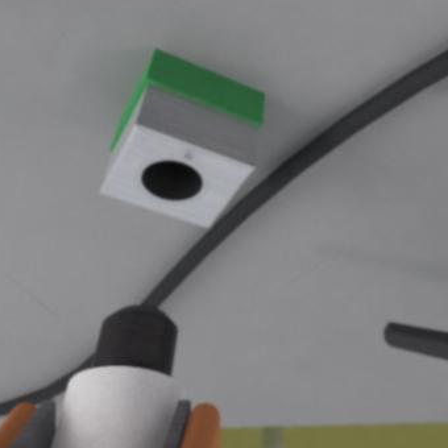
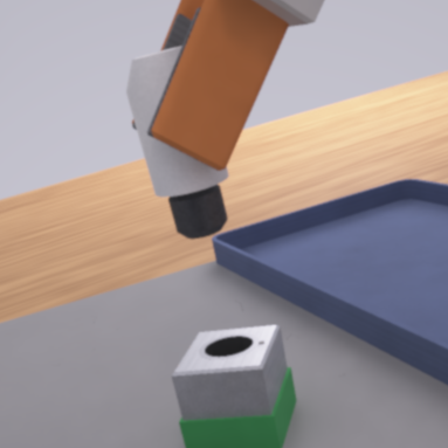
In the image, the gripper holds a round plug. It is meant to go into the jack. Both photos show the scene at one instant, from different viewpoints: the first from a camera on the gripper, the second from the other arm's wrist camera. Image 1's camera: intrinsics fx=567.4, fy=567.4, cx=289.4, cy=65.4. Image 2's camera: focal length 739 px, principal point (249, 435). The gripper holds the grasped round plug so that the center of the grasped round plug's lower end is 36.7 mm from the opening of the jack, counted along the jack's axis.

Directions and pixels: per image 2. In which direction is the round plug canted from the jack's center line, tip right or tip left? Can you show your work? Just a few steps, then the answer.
Tip at (204, 232)
30 mm back along its center line: (176, 125)
If it were straight, that would be at (181, 124)
The difference has a component of 4.8 px left
At about 3.64 px/mm, that's 4.8 / 3.64 = 1.3 mm
Its tail end leans asin(1.3 / 30) = 2° that way, so its tip points right
Final answer: Right
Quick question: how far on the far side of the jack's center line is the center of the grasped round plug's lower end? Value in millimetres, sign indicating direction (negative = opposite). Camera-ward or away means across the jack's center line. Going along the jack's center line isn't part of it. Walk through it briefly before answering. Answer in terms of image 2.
Image 2: tip at (204, 232), jack at (228, 346)
Image 1: tip at (142, 317), jack at (172, 181)
Let g be the gap along the axis, d the offset away from image 2's camera, and s the offset to the right in image 2
s ≈ -0.1 mm
In image 2 it looks 34.1 mm out along the axis: 0.93 g + 0.38 d = 34.1
In image 1 it looks -0.1 mm across the axis (right is positive): -1.0 d - 0.06 s = -0.1
Solving: g = 36.6 mm, d = 0.1 mm
Final answer: 0.1
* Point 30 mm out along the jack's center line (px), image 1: (149, 287)
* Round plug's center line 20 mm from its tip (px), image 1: (120, 426)
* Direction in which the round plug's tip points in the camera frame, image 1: [0.00, -0.65, 0.76]
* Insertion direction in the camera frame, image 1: [0.00, -0.61, 0.79]
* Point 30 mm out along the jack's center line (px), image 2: (209, 254)
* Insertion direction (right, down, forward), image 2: [0.18, 0.85, 0.49]
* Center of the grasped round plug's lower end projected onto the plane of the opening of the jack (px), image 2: (228, 346)
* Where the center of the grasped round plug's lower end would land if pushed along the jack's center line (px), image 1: (171, 181)
